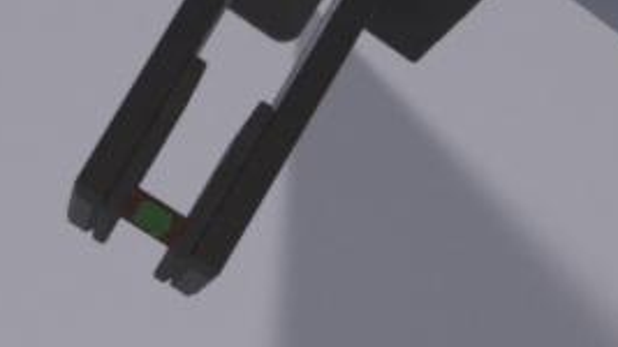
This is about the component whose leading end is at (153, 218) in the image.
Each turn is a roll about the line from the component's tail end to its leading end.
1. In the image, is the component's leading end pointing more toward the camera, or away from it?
toward
